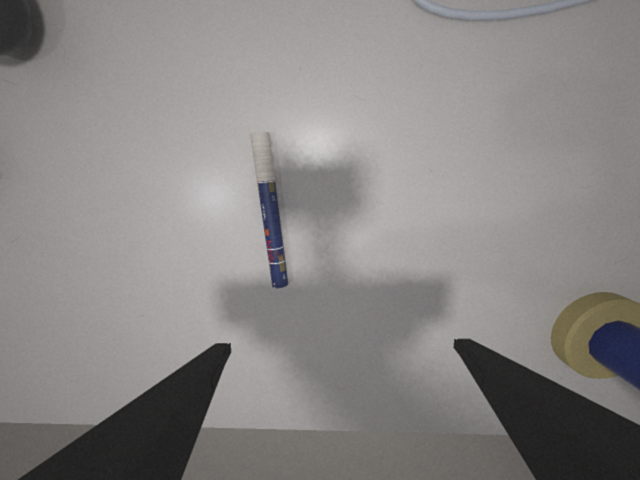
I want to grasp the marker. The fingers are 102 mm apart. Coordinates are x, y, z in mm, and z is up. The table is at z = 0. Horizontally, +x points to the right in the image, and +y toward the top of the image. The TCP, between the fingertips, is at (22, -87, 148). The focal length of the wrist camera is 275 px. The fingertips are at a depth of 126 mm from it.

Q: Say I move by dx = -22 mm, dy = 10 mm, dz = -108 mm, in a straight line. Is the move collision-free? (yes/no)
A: yes

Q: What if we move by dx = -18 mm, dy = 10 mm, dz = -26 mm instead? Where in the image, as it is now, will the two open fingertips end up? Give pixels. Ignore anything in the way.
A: (212, 301) and (400, 297)

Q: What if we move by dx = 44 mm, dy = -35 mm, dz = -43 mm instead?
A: (325, 353) and (484, 350)

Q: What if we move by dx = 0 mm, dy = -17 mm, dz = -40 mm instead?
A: (253, 331) and (419, 328)

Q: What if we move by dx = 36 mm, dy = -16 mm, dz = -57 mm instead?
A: (312, 316) and (463, 313)
